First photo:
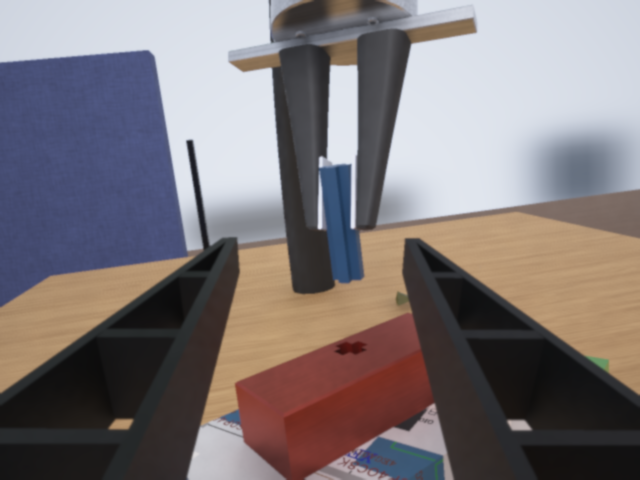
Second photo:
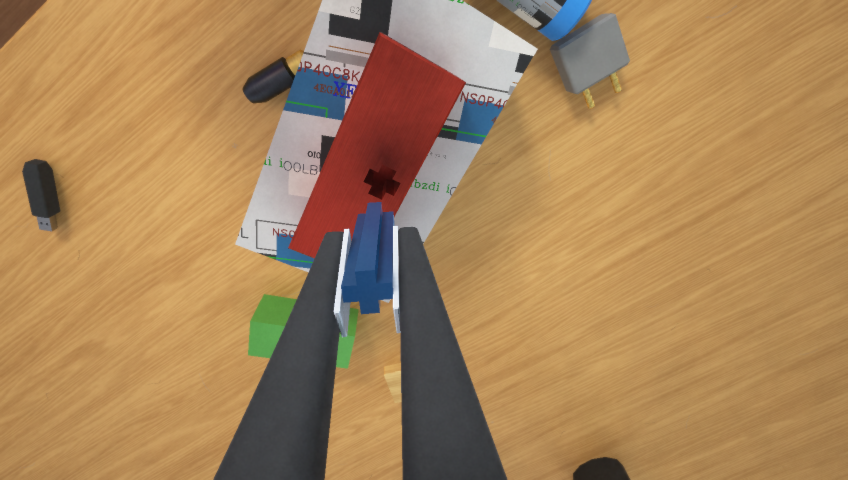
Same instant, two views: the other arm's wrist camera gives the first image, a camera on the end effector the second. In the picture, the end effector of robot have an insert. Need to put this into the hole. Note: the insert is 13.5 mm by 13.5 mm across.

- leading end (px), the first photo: (348, 278)
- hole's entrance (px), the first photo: (350, 347)
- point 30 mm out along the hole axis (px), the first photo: (344, 286)
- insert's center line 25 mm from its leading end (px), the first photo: (342, 225)
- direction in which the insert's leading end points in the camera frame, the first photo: [0.13, 0.97, 0.23]
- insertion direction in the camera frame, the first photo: [0.11, 0.98, 0.19]
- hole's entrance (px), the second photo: (382, 182)
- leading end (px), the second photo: (376, 218)
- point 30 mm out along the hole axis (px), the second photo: (379, 208)
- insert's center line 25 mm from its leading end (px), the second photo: (373, 247)
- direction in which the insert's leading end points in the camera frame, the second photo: [-0.06, -0.43, 0.90]
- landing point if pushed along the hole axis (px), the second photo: (379, 189)
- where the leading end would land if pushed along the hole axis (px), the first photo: (355, 345)
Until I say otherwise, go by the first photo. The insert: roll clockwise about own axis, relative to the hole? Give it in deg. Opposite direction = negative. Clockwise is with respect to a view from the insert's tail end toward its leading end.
-30.6
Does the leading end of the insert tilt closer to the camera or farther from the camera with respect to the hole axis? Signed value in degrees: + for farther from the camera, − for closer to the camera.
2.0
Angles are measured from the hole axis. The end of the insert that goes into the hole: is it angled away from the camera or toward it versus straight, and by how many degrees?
Away from the camera, 2.0°
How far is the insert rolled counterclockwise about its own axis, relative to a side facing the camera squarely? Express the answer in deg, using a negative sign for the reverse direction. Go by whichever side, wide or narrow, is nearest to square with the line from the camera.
-21.6
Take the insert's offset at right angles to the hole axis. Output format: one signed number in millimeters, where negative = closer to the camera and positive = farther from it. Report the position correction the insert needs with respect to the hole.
-2.3
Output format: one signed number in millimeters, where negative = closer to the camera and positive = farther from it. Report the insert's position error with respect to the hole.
2.3
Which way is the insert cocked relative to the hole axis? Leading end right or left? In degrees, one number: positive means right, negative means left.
0.9
